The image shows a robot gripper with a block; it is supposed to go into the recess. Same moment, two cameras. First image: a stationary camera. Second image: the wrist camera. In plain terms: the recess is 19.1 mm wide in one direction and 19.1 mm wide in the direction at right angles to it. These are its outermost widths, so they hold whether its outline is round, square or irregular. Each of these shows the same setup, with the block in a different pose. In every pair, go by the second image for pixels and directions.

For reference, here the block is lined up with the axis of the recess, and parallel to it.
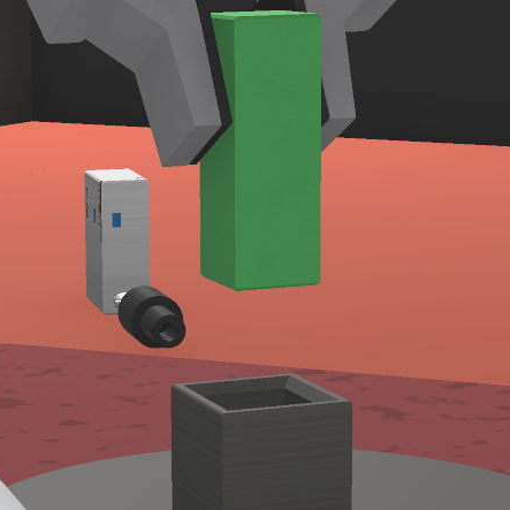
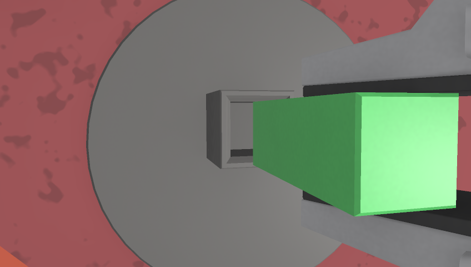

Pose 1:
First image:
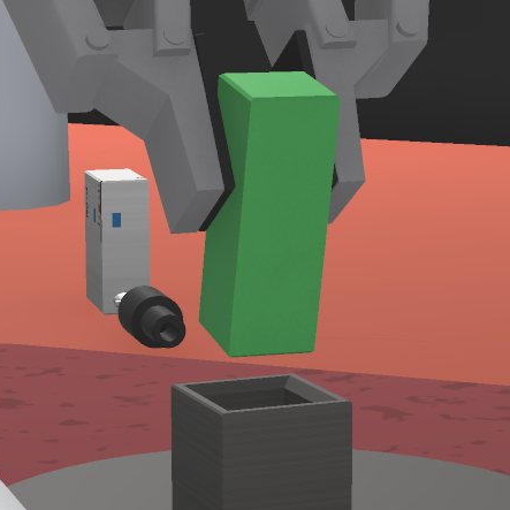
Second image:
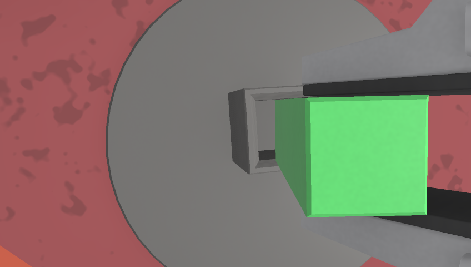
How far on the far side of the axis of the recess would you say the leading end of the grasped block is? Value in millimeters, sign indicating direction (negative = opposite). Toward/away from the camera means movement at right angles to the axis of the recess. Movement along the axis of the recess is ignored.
1.7

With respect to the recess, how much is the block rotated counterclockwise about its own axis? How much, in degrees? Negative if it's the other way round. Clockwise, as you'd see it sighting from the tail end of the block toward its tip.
-2

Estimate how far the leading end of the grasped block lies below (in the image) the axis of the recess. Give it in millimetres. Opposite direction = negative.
-0.5

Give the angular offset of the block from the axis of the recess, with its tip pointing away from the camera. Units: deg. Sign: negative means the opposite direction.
11

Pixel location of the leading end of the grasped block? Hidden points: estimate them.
(305, 129)

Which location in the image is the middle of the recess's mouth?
(287, 128)

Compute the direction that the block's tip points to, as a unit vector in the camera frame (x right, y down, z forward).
[0.02, -0.07, 1.00]
